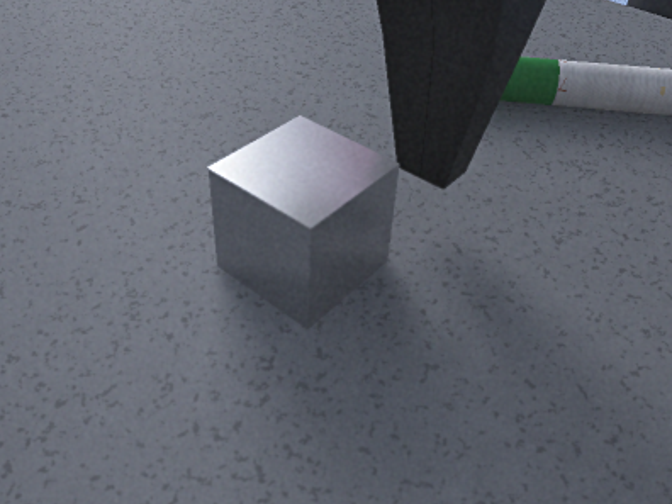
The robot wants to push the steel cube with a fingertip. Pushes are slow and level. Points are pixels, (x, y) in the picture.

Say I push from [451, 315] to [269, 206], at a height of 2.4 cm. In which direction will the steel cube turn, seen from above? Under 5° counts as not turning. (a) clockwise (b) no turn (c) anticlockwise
a
